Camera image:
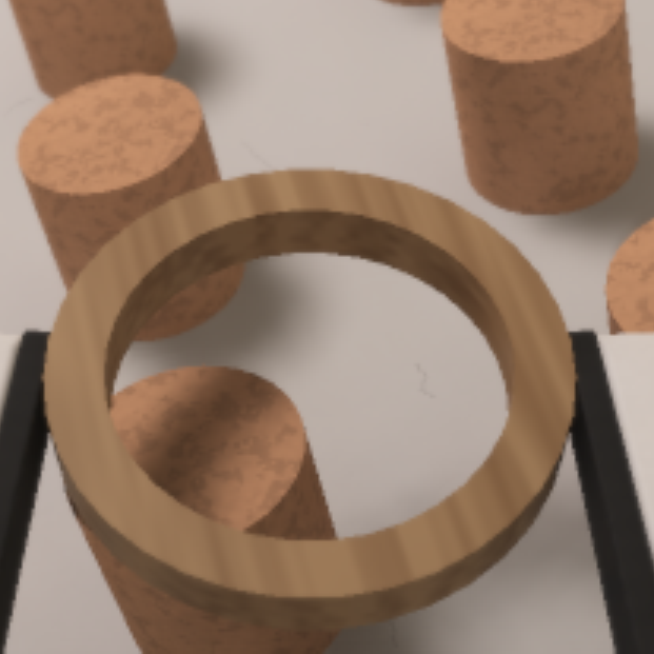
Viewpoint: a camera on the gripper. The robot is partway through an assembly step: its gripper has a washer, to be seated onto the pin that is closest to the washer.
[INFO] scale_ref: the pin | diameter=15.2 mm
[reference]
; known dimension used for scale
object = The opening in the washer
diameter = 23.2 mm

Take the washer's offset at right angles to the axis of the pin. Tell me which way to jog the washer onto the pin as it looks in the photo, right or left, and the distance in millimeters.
Left, 8 millimeters

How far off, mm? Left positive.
-8 mm

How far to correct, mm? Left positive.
8 mm

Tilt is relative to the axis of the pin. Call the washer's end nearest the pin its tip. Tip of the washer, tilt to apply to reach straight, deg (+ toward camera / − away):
11°

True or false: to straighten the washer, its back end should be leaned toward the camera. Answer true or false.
false

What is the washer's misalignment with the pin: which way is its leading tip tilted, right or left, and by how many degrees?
Left, 8 degrees

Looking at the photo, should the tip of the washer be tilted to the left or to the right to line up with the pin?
To the right.

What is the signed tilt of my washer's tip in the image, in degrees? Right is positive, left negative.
-8°

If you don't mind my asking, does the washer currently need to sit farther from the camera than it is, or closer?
farther

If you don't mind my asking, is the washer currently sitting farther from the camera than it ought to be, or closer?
closer
